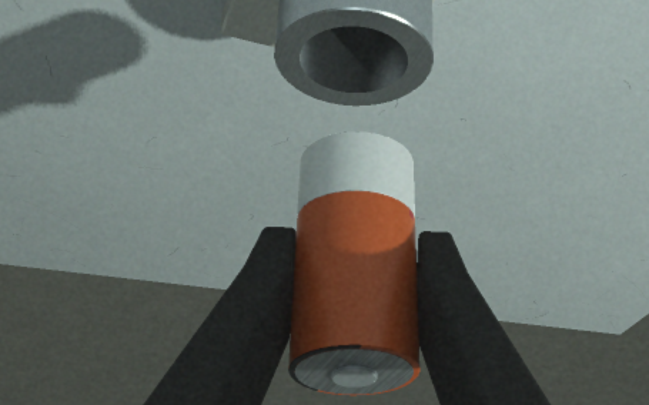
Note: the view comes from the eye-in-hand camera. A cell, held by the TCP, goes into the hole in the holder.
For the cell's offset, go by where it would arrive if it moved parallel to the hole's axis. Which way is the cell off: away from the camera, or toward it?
away
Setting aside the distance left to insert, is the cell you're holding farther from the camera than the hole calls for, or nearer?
Farther
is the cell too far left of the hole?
no
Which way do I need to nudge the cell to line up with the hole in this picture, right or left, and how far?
Left, 1.6 mm
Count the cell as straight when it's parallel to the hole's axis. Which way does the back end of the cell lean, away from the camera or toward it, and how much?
Toward the camera, 3 degrees.
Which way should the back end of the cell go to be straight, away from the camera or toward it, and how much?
Away from the camera, 3 degrees.
